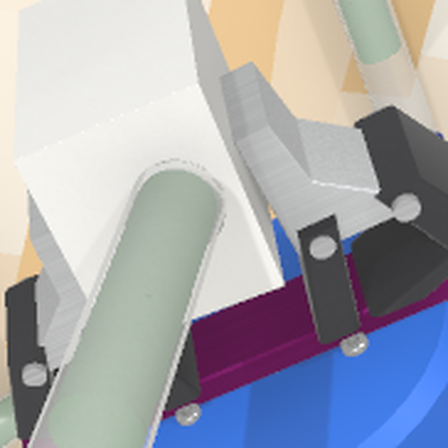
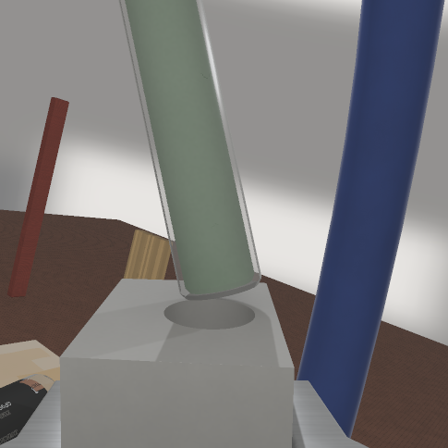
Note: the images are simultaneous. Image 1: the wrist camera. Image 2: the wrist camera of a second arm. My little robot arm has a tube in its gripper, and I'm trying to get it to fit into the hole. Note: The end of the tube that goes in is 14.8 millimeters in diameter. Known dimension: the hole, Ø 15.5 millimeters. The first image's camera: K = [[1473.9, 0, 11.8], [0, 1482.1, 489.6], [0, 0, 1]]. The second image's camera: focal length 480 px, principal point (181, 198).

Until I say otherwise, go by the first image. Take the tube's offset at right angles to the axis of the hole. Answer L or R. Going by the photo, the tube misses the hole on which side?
R
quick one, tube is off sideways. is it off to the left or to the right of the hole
to the right
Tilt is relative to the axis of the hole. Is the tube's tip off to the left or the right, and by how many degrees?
The right, 14°
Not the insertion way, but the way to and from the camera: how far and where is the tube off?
4.7 mm too close to the camera
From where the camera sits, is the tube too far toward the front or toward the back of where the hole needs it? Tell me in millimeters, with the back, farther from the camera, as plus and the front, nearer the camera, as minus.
-4.7 mm
